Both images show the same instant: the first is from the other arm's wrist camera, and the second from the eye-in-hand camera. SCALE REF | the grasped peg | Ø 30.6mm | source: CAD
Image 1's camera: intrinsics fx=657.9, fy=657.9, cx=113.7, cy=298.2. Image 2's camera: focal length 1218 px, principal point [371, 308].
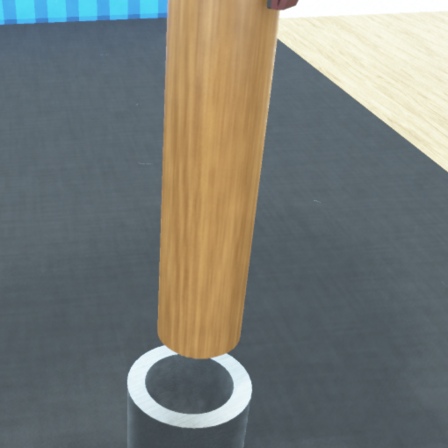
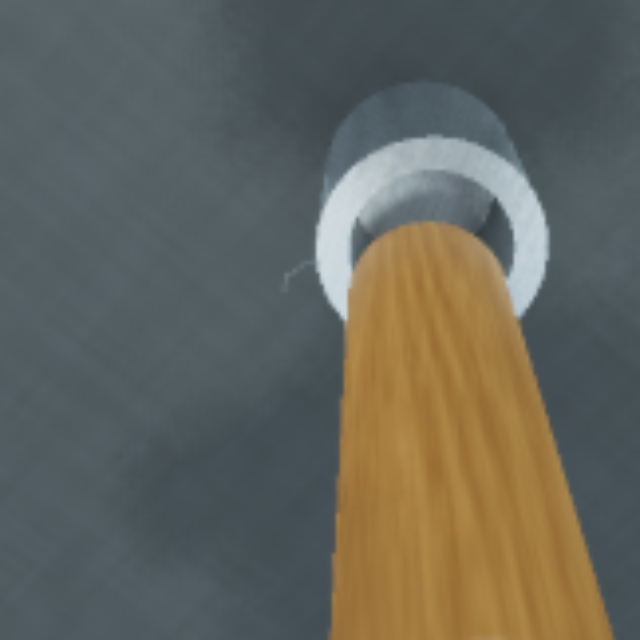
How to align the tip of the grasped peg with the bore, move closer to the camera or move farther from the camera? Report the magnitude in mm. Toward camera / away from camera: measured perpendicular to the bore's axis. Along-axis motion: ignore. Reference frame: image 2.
0.4 mm closer
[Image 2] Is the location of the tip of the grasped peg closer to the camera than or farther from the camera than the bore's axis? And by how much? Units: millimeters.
0.4 mm farther
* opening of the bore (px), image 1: [189, 382]
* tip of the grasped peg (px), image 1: [198, 335]
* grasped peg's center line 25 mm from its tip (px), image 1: [202, 280]
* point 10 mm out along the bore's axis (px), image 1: [190, 363]
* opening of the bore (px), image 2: [432, 250]
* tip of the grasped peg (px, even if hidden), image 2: [426, 294]
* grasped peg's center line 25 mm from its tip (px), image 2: [433, 344]
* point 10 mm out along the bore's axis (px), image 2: [434, 266]
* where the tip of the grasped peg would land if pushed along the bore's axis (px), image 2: [422, 253]
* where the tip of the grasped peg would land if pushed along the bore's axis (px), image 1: [194, 383]
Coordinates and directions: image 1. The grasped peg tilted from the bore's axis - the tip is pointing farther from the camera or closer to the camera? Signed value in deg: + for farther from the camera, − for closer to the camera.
0
